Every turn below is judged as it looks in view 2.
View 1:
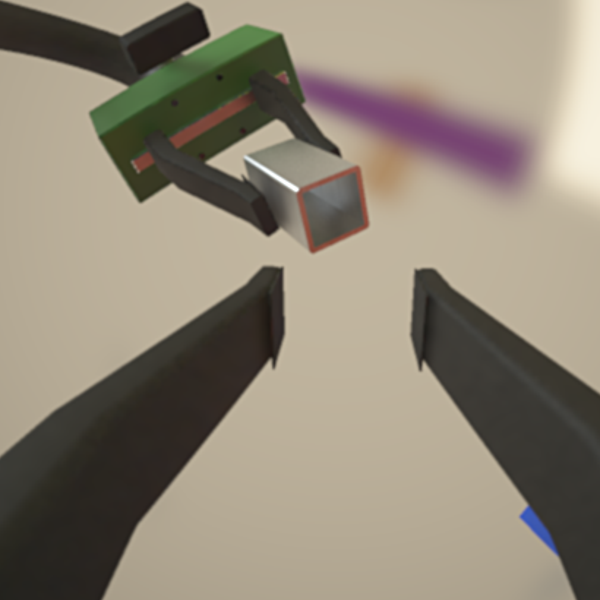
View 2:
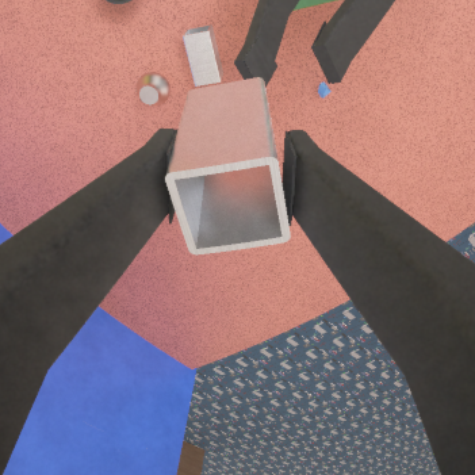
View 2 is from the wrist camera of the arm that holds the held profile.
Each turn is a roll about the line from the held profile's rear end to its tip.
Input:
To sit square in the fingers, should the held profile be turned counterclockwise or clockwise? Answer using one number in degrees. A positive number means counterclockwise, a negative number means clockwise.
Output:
-12.0
